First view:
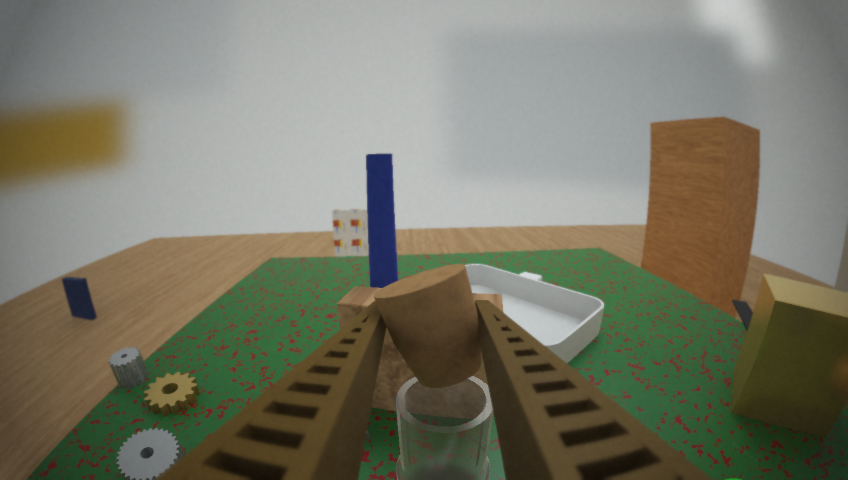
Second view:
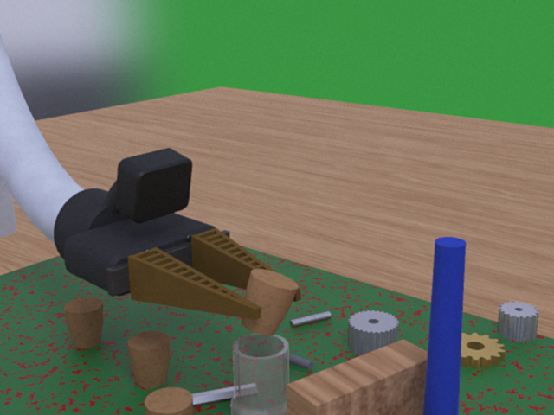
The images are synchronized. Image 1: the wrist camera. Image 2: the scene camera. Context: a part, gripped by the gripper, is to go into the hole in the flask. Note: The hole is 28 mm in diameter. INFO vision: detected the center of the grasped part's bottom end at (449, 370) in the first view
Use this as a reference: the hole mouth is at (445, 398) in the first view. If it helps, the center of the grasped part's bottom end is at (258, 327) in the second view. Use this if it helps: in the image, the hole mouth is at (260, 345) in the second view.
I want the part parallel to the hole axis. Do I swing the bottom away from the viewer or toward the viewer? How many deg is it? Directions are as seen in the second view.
away, 6 degrees
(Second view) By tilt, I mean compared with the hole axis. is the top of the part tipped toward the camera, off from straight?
no
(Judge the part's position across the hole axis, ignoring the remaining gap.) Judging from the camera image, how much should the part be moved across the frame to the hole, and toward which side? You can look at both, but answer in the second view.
1 mm toward the right
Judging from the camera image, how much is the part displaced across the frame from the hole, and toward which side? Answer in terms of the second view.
1 mm toward the left
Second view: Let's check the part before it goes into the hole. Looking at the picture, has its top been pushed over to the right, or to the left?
Right
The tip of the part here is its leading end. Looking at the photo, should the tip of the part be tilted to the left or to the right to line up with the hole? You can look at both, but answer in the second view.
To the right.
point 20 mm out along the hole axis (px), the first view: (446, 350)
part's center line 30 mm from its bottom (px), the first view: (420, 284)
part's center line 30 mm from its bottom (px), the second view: (274, 280)
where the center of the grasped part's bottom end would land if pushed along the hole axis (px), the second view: (258, 346)
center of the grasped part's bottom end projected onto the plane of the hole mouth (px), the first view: (449, 398)
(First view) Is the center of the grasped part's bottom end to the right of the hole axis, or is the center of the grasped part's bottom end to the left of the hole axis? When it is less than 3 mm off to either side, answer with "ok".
ok
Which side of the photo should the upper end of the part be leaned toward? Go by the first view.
The right.
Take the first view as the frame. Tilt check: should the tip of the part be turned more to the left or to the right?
left
